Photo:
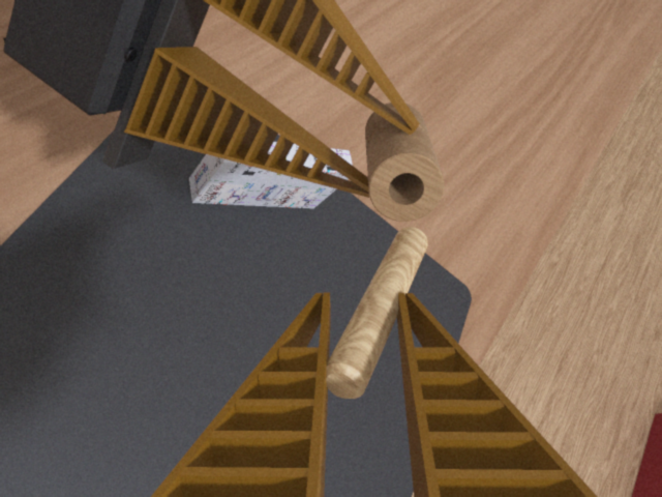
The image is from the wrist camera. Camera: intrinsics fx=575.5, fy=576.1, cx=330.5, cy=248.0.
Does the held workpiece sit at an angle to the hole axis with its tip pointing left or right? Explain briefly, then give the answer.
Tip at [412, 239]
50 mm back along its center line: [354, 359]
If it were straight, that would be at [436, 369]
The difference has a component of 79.5 px left
At about 5.08 px/mm, that's 79.5 / 5.08 = 15.6 mm
Its rear end leans asin(15.6 / 50) = 18° that way, so its tip points right
So: right
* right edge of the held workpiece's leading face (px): [424, 238]
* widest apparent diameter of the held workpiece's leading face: 23 px
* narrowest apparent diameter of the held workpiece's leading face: 20 px
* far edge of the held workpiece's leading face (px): [414, 249]
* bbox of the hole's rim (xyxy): [388, 173, 424, 204]
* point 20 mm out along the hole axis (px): [412, 219]
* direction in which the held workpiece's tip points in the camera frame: [0.35, -0.49, 0.80]
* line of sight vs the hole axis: 26°
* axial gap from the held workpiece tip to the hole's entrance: 29.8 mm
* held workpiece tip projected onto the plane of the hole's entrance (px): [403, 191]
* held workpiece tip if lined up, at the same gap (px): [415, 237]
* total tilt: 19°
